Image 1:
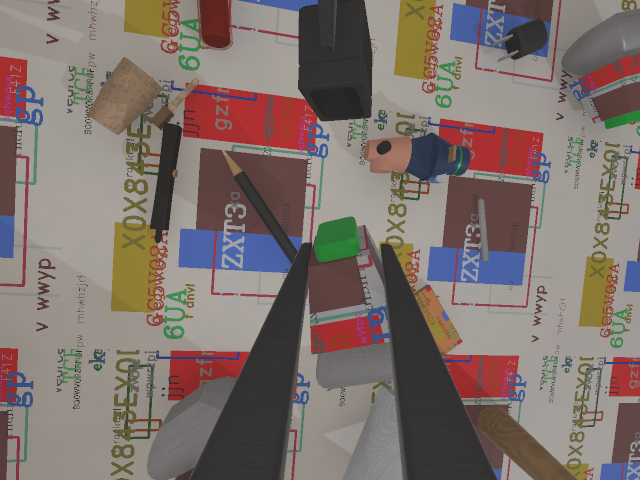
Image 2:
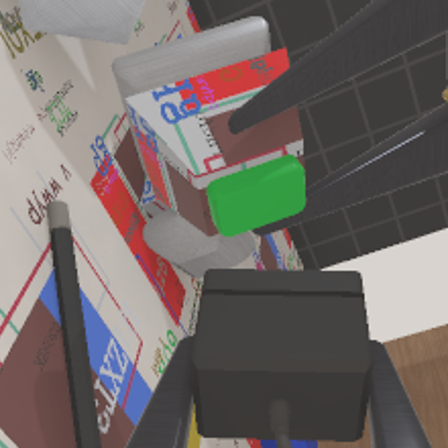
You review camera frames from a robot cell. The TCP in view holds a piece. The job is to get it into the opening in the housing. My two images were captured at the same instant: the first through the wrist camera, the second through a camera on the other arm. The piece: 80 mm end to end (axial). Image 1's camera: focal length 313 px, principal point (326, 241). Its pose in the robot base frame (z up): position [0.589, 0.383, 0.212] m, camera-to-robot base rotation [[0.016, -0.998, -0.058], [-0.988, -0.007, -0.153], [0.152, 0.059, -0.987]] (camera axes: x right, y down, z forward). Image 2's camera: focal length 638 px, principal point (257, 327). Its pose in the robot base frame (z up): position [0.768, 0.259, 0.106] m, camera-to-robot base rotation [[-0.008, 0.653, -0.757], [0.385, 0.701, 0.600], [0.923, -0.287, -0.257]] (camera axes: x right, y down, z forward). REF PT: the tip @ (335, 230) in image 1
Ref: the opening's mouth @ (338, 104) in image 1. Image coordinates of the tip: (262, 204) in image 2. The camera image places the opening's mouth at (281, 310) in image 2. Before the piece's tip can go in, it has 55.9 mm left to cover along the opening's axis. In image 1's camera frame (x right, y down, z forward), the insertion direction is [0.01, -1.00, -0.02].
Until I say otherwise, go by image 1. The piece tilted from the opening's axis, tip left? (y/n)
yes

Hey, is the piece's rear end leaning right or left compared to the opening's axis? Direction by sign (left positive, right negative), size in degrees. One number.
-15

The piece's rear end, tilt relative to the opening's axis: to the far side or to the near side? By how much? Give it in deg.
far side, 22°

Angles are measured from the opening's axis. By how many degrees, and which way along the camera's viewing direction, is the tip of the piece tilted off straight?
22° toward the camera

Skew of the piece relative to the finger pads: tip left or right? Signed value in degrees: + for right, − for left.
-14

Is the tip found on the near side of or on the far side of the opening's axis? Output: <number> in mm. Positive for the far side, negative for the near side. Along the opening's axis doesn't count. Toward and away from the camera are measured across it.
7.3

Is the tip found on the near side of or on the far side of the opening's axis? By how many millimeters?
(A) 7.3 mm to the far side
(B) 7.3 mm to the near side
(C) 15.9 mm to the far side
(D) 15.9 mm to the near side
A

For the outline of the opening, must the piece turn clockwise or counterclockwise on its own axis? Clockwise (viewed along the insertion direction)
counterclockwise

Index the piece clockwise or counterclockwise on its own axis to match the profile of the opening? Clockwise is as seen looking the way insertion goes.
counterclockwise
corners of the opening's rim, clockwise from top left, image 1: (306, 90), (355, 86), (364, 116), (325, 119)
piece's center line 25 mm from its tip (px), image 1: (347, 275)
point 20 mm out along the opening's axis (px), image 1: (338, 149)
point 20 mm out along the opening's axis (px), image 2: (282, 264)
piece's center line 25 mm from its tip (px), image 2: (235, 159)
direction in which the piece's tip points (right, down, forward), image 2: [0.36, 0.74, -0.57]
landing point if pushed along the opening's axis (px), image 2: (255, 316)
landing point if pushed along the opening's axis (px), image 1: (336, 111)
